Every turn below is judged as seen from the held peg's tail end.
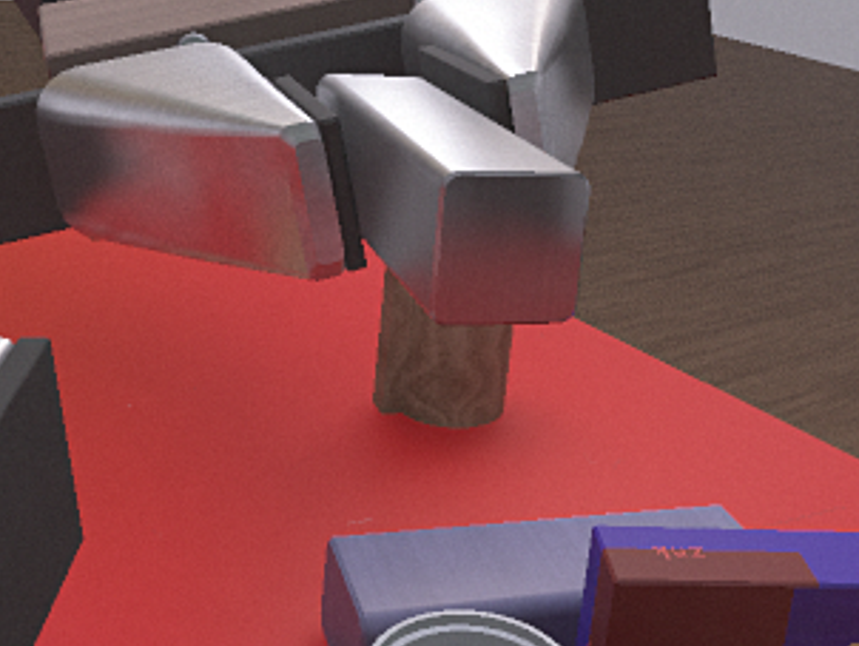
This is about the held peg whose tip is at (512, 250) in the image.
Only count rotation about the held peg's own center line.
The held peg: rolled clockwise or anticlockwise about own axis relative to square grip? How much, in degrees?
Anticlockwise, 15°
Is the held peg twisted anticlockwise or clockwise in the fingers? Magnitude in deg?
Anticlockwise, 15°
